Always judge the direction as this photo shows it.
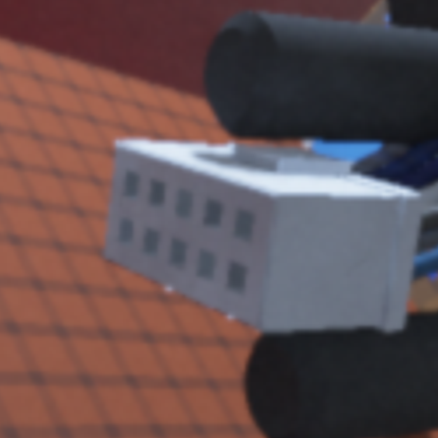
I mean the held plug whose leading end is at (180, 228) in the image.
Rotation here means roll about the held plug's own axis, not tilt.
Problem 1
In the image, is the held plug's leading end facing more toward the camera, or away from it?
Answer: Toward
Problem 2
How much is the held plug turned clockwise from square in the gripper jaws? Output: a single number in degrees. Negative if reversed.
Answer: 24
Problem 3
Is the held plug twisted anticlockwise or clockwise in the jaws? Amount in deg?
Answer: 24 degrees clockwise
